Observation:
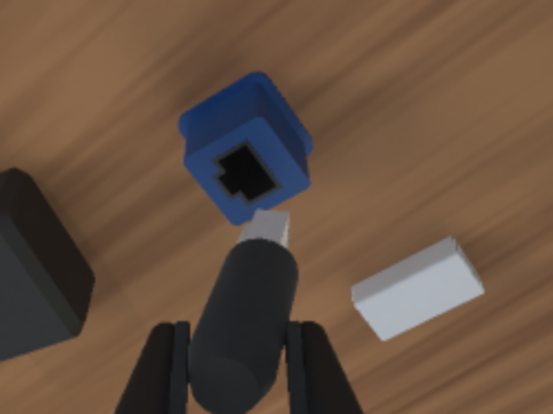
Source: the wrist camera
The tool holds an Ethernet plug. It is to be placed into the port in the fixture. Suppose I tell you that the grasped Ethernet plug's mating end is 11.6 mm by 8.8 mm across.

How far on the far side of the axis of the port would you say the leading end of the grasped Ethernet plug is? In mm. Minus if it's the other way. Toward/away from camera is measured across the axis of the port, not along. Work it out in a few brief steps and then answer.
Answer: Tip at (272, 237), port at (247, 173)
Gap along the axis ≈ 13.3 mm
Pushed straight in, it lands at (269, 199)
Its miss has a component of 27.4 px away from the camera
Scale that way ≈ 4.0 px/mm
Offset = 27.4 / 4.0 = 6.8 mm
Answer: 6.8
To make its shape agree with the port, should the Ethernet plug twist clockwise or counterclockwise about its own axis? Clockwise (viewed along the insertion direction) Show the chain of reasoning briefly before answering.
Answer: Across its tip, its midline runs from (250, 235) to (294, 238)
Matched to the port, that would run from (253, 246) to (291, 227)
So it's rolled about 33° clockwise
Answer: Counterclockwise
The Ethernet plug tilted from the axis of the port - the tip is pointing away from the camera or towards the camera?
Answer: Away
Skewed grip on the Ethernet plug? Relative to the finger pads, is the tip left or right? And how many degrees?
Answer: 10° right
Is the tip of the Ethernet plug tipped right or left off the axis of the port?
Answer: Right
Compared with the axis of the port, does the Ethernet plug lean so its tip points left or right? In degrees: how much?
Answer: 10° right
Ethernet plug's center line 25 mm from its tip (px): (252, 298)
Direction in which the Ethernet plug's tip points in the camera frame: [0.18, -0.34, 0.93]
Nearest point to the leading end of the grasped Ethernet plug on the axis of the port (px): (248, 209)
